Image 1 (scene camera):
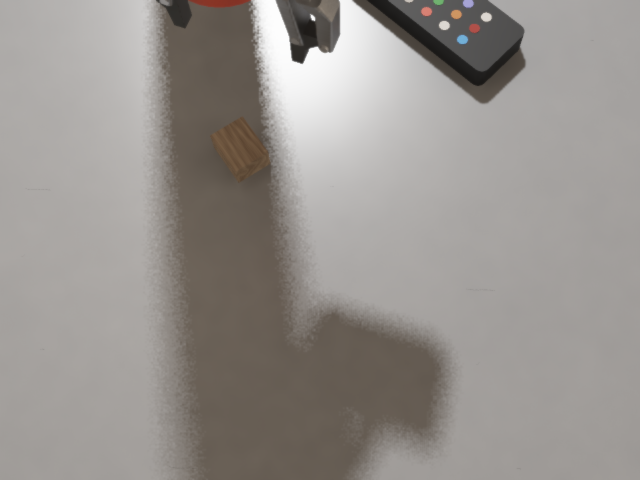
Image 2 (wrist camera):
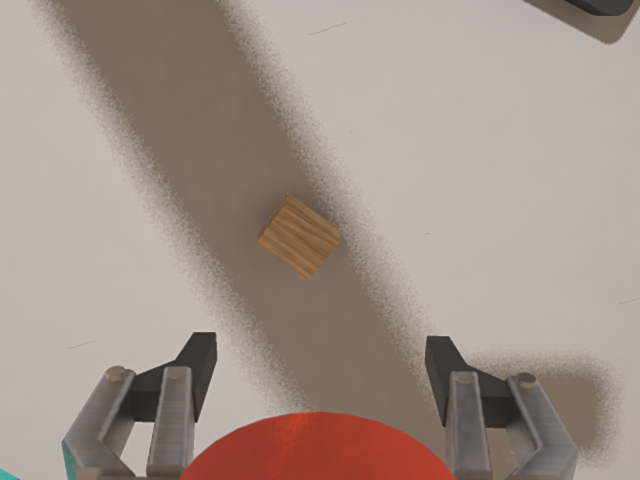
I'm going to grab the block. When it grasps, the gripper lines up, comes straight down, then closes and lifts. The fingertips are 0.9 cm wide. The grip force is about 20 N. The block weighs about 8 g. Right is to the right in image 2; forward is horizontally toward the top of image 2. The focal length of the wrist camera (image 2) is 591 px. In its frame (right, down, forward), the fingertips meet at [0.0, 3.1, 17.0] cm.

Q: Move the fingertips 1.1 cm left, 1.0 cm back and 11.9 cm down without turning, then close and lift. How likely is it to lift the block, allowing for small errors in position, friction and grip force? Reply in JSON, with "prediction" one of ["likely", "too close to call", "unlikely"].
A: {"prediction": "likely"}
